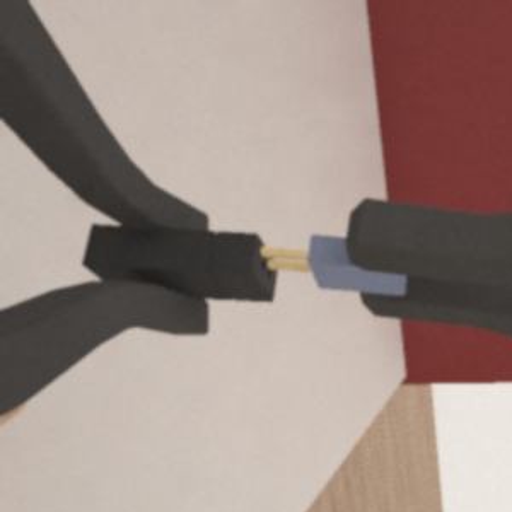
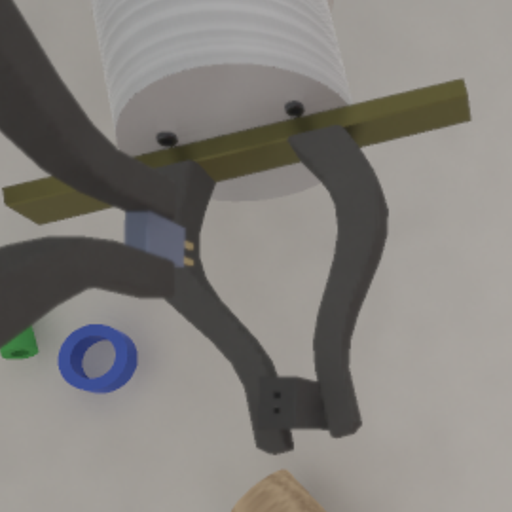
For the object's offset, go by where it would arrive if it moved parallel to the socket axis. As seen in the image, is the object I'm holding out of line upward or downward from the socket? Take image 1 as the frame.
upward
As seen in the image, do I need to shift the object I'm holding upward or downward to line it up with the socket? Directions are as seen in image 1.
downward
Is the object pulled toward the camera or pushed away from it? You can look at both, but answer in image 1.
pulled
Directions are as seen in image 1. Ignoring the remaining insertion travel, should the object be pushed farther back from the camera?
Yes.
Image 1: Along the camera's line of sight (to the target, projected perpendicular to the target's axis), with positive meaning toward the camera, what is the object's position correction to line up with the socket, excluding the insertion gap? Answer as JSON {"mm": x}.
{"mm": -34.3}
